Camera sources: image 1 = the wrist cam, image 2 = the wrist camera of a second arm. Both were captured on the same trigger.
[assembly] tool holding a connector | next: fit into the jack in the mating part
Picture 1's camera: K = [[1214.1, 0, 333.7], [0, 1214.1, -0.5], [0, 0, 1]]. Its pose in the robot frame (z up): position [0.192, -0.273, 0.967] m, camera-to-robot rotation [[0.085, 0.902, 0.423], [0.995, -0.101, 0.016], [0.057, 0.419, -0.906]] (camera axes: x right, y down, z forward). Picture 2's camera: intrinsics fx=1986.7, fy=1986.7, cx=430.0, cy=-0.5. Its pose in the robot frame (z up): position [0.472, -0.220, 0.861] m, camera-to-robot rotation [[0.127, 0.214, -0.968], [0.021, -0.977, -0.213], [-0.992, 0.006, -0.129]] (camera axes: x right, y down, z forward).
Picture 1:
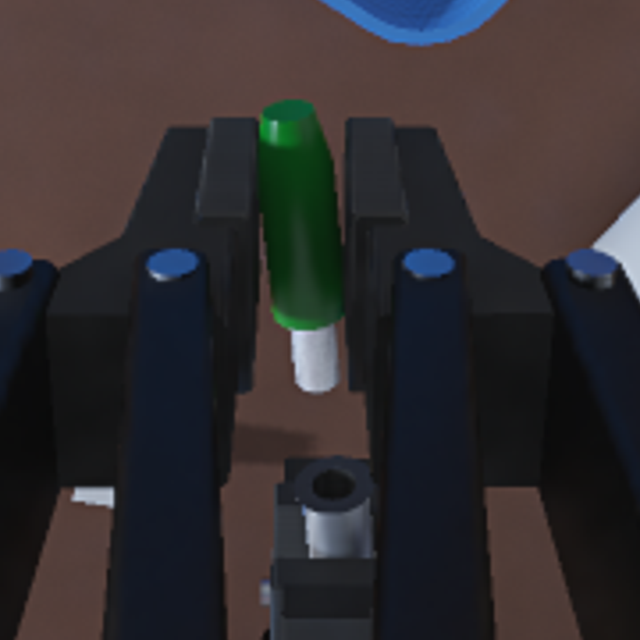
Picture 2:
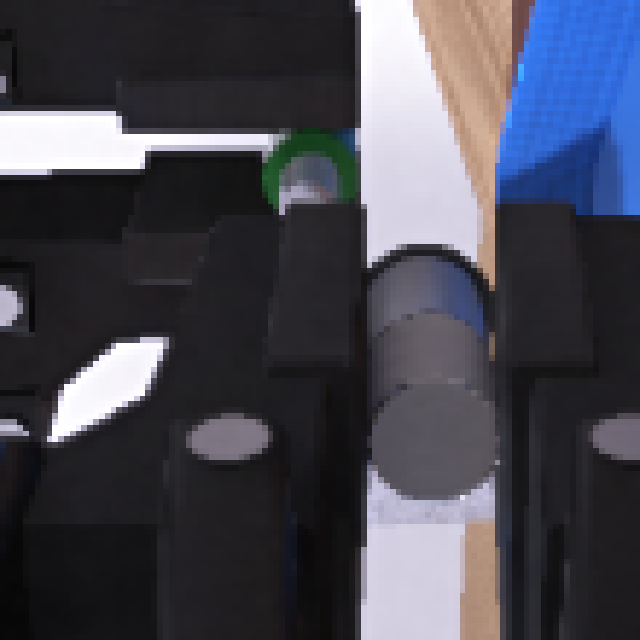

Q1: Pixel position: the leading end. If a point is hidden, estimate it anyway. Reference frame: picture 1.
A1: (319, 383)

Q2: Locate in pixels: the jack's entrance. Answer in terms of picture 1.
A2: (334, 484)

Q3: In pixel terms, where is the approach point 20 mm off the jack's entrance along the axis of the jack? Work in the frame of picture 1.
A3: (320, 364)

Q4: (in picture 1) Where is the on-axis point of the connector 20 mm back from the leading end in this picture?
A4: (303, 244)

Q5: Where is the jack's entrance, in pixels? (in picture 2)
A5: (423, 311)

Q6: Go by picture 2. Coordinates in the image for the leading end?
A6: (308, 214)

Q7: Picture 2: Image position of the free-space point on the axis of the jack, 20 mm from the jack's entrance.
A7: (416, 228)

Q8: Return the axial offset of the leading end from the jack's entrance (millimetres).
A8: 24

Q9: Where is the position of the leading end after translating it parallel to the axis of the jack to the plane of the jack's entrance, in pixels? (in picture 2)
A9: (300, 312)

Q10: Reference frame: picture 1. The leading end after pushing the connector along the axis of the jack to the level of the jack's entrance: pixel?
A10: (336, 536)

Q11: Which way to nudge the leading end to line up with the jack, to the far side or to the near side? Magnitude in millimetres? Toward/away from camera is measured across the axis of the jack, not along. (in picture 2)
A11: 0 mm

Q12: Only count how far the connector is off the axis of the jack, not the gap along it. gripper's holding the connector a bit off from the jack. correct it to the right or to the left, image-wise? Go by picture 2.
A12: to the right

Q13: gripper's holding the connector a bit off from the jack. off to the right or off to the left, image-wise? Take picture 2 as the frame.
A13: to the left
